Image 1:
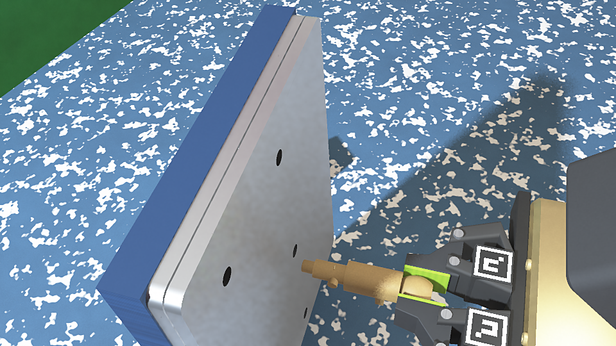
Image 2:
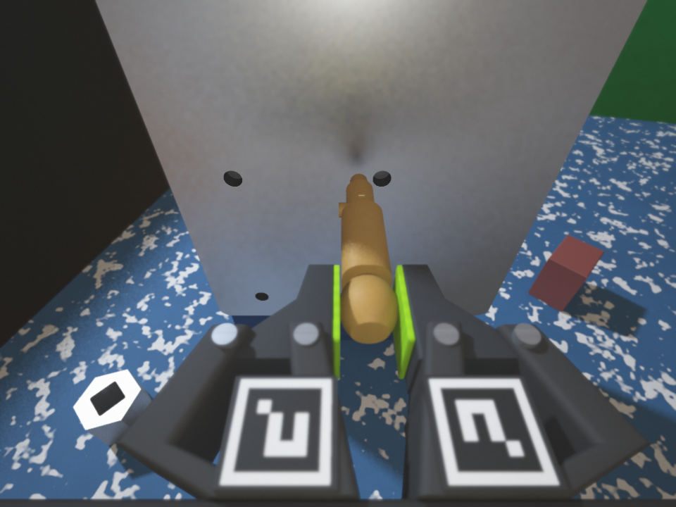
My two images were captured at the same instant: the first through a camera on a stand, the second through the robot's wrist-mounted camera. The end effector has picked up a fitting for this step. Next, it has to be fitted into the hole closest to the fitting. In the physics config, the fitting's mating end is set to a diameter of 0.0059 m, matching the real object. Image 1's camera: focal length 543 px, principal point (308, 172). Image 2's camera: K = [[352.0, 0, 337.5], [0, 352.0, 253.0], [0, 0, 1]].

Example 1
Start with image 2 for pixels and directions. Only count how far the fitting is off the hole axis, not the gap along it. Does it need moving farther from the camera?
Yes.
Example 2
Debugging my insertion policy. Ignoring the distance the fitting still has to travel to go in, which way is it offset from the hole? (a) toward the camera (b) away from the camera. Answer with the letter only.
a
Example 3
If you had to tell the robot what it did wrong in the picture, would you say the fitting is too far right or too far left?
I'd say it's too far left.
